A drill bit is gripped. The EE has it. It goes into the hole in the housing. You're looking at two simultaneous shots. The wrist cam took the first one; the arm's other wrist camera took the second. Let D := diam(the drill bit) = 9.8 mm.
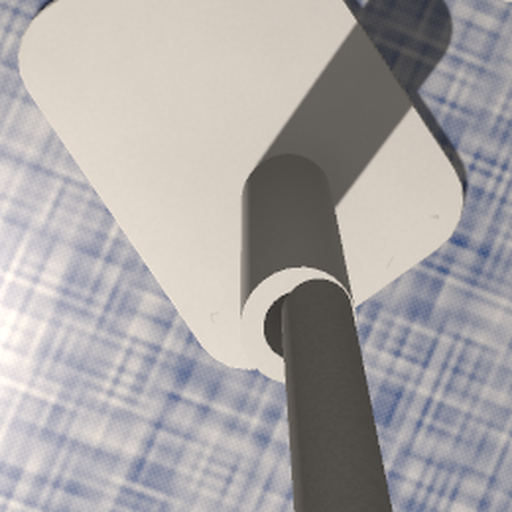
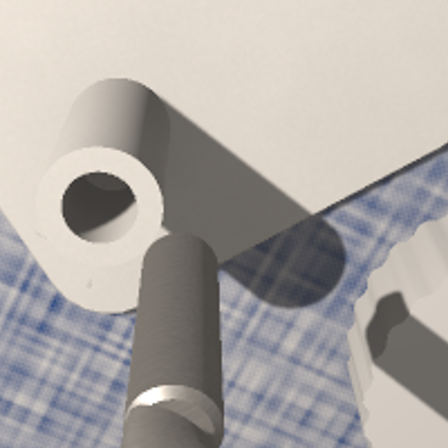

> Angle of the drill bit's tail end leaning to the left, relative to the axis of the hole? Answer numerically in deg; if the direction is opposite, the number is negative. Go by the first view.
-0.2
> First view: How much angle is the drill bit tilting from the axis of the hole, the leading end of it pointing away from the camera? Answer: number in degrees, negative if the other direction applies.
0.2
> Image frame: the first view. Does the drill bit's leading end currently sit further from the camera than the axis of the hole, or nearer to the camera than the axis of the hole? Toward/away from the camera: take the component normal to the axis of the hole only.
Nearer
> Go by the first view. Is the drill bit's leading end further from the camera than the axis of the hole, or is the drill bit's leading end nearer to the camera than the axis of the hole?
Nearer
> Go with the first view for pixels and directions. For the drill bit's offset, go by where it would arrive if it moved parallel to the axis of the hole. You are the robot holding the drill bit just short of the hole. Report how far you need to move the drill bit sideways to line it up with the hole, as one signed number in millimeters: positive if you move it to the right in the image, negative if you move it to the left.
-3 mm
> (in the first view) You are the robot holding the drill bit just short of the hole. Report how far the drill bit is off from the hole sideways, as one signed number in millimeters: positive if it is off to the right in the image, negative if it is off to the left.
+3 mm
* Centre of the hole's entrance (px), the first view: [298, 325]
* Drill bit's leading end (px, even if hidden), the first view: [316, 310]
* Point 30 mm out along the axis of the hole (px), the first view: [313, 486]
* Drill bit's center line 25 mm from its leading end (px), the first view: [335, 453]
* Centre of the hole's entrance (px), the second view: [99, 208]
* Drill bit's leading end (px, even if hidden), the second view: [180, 265]
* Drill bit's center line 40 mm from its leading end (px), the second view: [173, 433]
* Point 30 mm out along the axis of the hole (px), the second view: [77, 299]
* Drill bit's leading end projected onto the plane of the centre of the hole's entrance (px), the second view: [182, 222]
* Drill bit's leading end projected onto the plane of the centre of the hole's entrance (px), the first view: [308, 248]
